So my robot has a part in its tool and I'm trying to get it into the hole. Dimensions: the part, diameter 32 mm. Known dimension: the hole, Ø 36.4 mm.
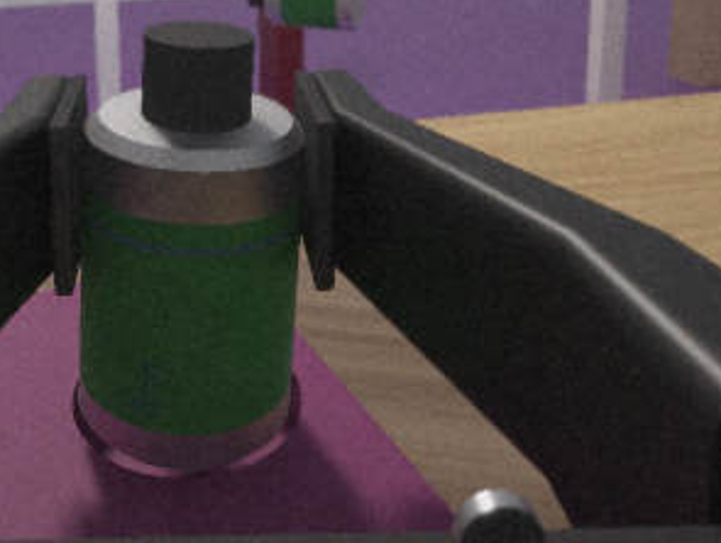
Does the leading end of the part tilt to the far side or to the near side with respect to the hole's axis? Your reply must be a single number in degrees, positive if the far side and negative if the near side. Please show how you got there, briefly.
If it were straight, the part would be seen about 54° from end-on
It's seen about 54° from end-on
Its top leans 54 - 54 = 0°
So: 0

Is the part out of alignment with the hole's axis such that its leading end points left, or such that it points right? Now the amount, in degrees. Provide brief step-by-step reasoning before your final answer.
Leading end at (183, 402)
50 mm back along its center line: (197, 87)
If it were straight, that would be at (176, 86)
The difference has a component of 20.1 px right
At about 6.95 px/mm, that's 20.1 / 6.95 = 2.9 mm
Its top leans asin(2.9 / 50) = 3° that way, so its leading end points left
So: 3 degrees left

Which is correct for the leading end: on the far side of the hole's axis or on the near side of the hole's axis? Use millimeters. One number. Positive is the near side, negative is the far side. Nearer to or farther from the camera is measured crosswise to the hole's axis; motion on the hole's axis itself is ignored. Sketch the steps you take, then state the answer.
Leading end at (183, 402), hole at (186, 392)
Gap along the axis ≈ 1.9 mm
Pushed straight in, it lands at (183, 414)
Its miss has a component of 21.5 px to the near side
Scale that way ≈ 4.26 px/mm
Offset = 21.5 / 4.26 = 5.0 mm
So: 5.0

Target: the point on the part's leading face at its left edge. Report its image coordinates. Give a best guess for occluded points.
(92, 400)

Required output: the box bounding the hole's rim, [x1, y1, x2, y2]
[72, 326, 301, 478]

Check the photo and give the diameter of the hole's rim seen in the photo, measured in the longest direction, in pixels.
230

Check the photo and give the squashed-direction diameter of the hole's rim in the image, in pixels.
151
